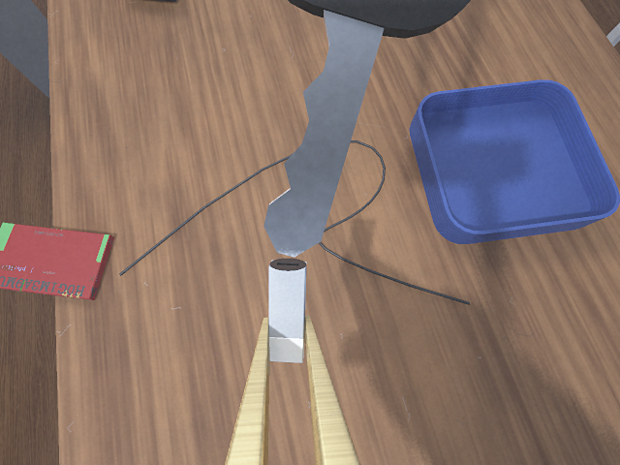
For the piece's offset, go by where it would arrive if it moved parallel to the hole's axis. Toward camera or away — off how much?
76 mm toward the camera.
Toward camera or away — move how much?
76 mm away from the camera.
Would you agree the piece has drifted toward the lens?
Yes
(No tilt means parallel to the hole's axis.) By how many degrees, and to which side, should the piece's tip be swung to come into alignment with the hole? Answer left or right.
14 degrees, right
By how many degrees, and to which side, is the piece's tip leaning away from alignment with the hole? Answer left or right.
14 degrees, left
